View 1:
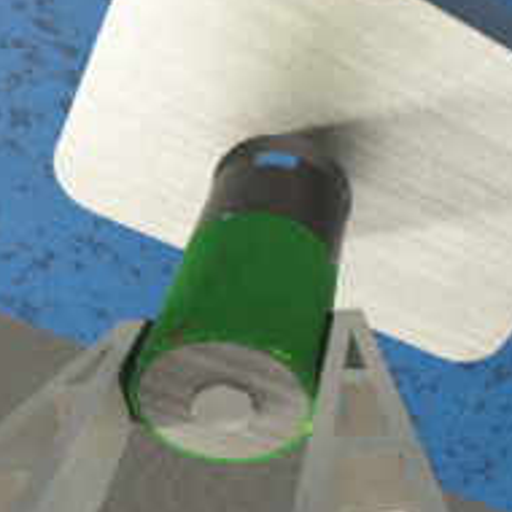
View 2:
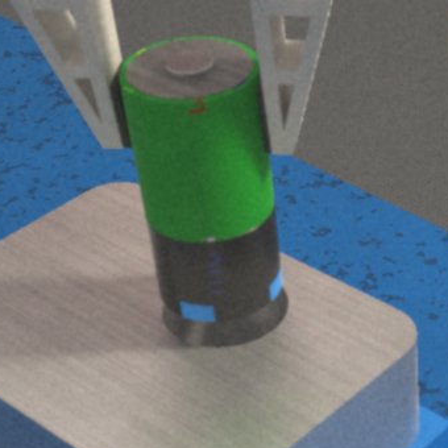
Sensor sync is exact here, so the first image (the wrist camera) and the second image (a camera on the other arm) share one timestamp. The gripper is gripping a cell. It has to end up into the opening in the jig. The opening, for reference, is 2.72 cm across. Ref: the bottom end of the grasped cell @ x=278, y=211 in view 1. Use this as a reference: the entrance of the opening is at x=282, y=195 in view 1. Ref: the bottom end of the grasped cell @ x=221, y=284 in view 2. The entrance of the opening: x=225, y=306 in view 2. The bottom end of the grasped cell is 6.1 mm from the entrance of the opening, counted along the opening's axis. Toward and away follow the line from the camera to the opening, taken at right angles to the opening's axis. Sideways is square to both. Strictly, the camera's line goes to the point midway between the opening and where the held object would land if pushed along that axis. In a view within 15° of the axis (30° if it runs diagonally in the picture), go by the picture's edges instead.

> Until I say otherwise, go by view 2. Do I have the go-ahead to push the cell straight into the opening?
Yes. It's lined up and straight, so push it straight in.
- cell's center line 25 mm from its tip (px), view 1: x=255, y=293
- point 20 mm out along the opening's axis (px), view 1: x=265, y=255
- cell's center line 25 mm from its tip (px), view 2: x=206, y=183
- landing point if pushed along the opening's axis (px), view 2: x=224, y=307
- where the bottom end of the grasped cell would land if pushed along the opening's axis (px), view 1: x=283, y=195
